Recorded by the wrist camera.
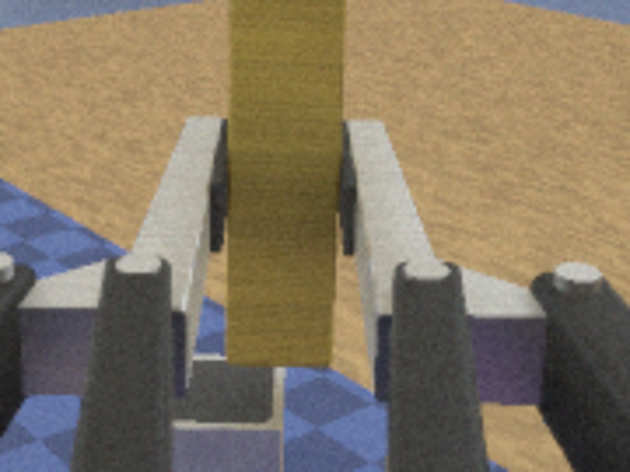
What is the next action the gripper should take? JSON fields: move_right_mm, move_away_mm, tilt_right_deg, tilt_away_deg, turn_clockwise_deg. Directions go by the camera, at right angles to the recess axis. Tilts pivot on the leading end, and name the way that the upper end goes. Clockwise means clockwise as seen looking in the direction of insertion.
{"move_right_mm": -10.1, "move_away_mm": -2.4, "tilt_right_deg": -1, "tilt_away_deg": -1, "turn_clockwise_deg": 1}

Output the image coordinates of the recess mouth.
(212,389)

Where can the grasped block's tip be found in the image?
(279,345)

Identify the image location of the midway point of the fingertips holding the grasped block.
(284,149)

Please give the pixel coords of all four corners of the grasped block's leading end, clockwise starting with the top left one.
(235,324), (323,326), (326,368), (231,365)

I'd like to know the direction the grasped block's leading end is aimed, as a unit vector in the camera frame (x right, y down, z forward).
[-0.02, 0.96, 0.27]

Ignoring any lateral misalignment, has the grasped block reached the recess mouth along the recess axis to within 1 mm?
no

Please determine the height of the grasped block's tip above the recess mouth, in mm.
6.2 mm

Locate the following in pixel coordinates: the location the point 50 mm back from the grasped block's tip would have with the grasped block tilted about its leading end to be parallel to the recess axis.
(283,24)

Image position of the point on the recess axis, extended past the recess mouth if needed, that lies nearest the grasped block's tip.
(212,352)

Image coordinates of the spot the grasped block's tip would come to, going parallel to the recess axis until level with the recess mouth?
(278,382)
